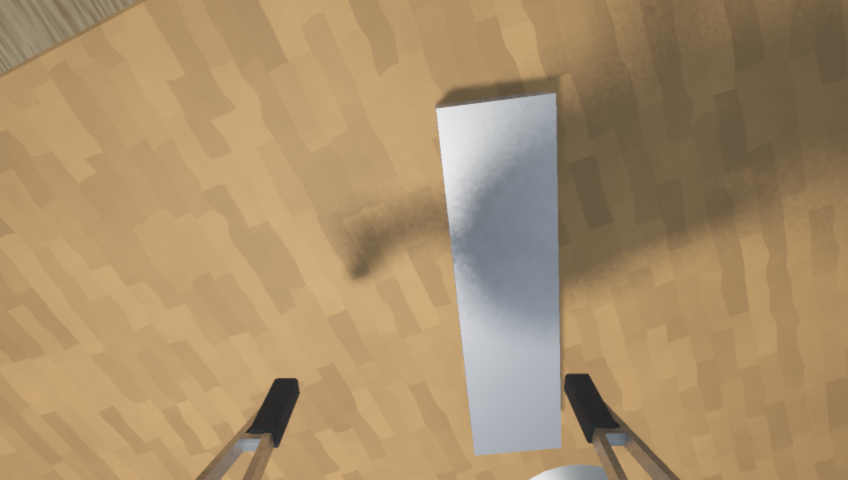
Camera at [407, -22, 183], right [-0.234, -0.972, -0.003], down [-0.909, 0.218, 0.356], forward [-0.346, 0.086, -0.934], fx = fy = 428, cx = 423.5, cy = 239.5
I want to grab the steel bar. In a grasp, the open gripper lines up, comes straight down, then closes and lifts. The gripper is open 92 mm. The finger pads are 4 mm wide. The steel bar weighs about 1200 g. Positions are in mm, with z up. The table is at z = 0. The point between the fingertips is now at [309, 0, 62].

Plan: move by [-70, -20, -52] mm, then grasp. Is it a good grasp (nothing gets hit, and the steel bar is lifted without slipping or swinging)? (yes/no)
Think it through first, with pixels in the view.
Open fingertips: [408, 417] and [588, 415]
Their height above the table: 10 mm
Way in: clear.
The fingers overlap it by 12 mm from their tips.
Width at the pads: 43 mm
Once gripped, the pads press on it head-on.
Weight: about 1200 g
Center of mass: [504, 292], 73 mm horizontally from the middle of where it's gripped
That's more twist than the pads can resist.
Answer: no
